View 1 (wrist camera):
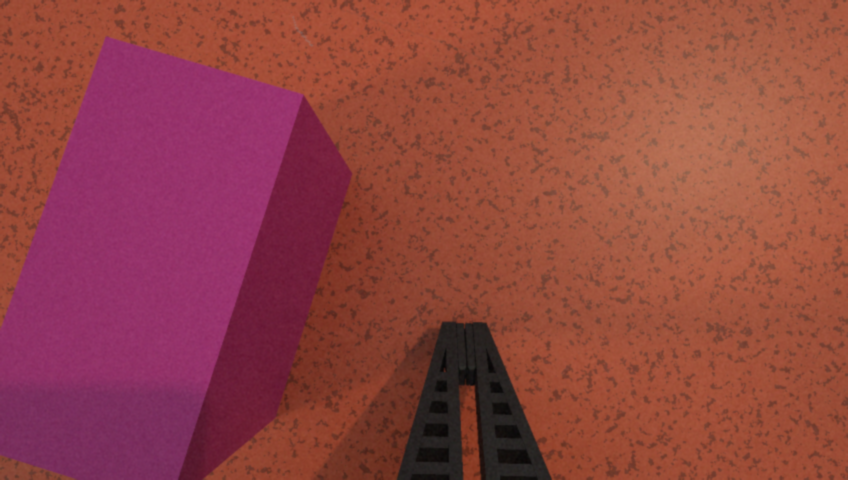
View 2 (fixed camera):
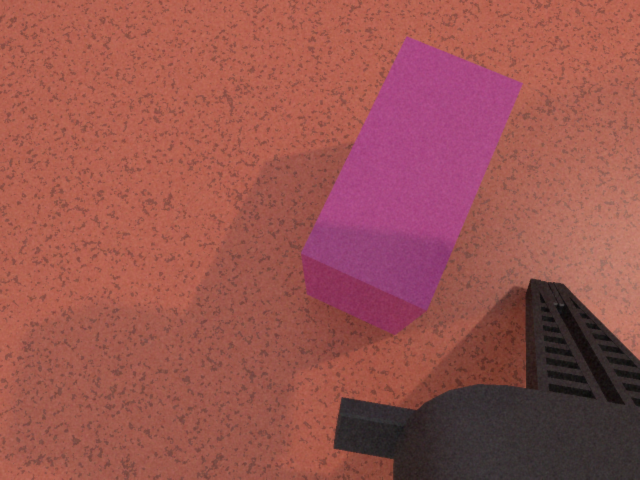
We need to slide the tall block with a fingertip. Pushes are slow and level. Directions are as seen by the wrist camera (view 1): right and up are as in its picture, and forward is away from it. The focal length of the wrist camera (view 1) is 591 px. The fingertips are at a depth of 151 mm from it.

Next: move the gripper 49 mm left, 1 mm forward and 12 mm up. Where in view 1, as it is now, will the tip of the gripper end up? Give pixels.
[271, 282]

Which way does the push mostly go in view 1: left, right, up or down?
left

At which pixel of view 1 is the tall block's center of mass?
[210, 271]

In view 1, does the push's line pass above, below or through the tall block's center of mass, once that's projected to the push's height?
Through it

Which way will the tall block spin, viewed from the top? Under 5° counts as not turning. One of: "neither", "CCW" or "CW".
neither
